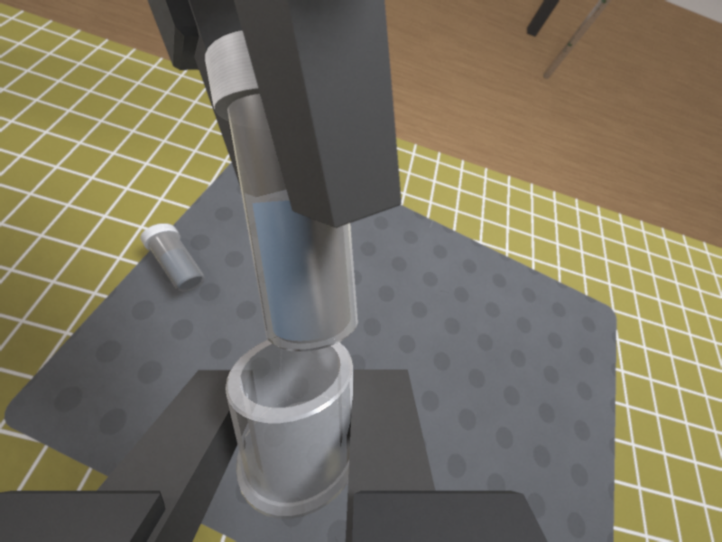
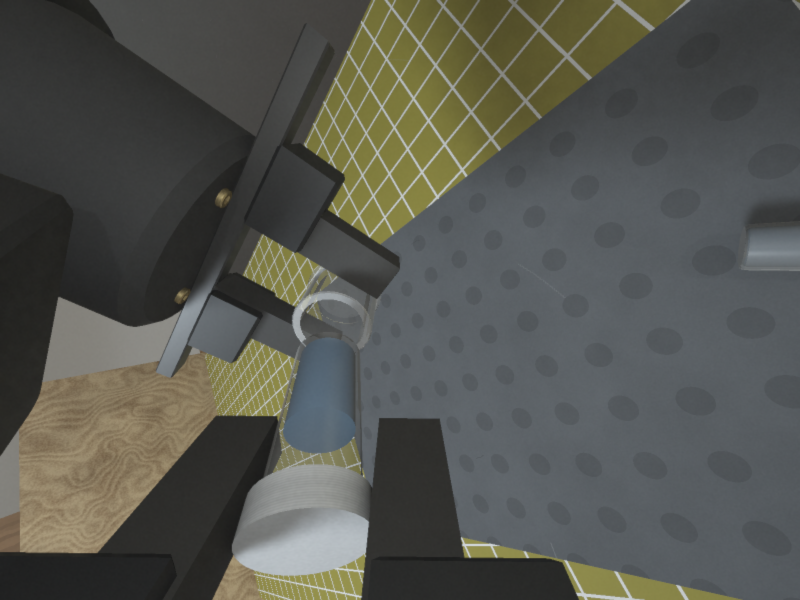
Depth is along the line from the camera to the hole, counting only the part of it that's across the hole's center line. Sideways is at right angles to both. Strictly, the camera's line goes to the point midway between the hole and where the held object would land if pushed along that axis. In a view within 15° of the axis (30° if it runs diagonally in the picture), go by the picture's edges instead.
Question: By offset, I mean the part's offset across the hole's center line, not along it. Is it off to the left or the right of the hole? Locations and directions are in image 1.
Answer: right

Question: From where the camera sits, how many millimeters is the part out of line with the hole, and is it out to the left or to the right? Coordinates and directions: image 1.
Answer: 5 mm, to the right

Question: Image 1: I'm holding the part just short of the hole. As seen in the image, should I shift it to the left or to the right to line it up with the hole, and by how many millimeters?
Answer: To the left, 5 mm

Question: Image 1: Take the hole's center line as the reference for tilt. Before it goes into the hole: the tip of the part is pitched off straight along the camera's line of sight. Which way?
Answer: Toward the lens

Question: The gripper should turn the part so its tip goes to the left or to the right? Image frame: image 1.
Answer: So the tip goes to the left.

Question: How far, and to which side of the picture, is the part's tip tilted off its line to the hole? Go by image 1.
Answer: 2° to the right

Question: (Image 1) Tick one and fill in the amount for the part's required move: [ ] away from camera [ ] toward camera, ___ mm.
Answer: Toward camera, 2 mm

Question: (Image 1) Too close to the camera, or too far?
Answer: Too far.
